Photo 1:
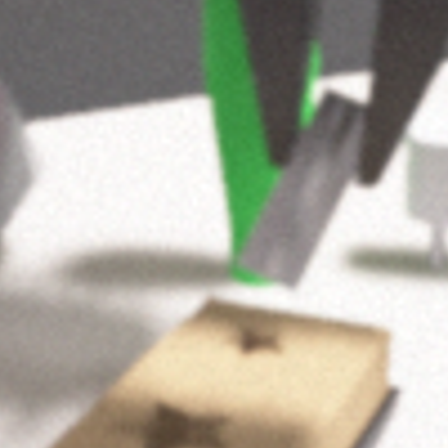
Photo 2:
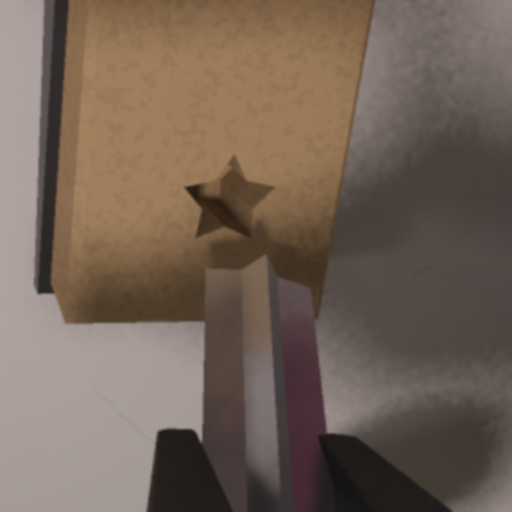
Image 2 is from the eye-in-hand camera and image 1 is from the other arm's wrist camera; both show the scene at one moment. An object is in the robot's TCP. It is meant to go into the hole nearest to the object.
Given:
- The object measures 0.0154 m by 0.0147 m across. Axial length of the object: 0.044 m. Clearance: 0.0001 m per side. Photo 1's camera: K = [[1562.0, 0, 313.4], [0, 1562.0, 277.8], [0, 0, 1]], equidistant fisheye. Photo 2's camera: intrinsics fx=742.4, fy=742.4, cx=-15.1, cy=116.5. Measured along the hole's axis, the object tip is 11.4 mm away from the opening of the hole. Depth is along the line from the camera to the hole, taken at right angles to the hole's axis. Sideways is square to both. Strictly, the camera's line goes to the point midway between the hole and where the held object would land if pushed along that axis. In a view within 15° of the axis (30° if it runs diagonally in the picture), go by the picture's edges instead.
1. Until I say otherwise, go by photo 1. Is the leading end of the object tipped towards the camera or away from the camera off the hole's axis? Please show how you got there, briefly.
If it were straight, the object would be seen about 69° from end-on
It's seen about 87° from end-on
Its back end leans 87 - 69 = 18° away from the camera, so its leading end points towards the camera
Answer: Towards
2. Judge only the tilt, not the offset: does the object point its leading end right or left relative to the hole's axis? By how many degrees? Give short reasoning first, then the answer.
Leading end at [267, 279]
30 mm back along its center line: [328, 158]
If it were straight, that would be at [273, 149]
The difference has a component of 56.1 px right
At about 4.58 px/mm, that's 56.1 / 4.58 = 12.2 mm
Its back end leans asin(12.2 / 30) = 24° that way, so its leading end points left
Answer: 24° left
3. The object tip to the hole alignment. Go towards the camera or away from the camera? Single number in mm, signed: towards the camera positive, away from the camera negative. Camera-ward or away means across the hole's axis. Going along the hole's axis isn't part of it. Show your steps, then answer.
Photo 1: leading end at [267, 279], hole at [254, 343]
Photo 2: leading end at [253, 288], hole at [228, 201]
Let g be the gap along the axis, d the offset away from photo 1's camera, and s the offset to the right in photo 1
s ≈ 2.4 mm
In photo 1 it looks 14.2 mm out along the axis: 0.92 g + 0.4 d = 14.2
In photo 2 it looks 12.0 mm out along the axis: 0.53 g + 0.74 d - 0.42 s = 12.0
Solving: g = 11.3 mm, d = 9.5 mm
Answer: 9.5
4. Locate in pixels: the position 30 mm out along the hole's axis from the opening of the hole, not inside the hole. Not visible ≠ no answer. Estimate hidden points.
[259, 213]
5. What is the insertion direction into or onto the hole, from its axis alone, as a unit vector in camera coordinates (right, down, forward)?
[-0.05, 0.93, 0.36]
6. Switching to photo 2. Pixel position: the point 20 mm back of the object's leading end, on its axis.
[258, 405]
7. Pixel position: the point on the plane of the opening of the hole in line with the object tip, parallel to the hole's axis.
[225, 254]
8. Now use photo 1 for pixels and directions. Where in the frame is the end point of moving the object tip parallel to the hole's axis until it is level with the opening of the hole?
[265, 327]
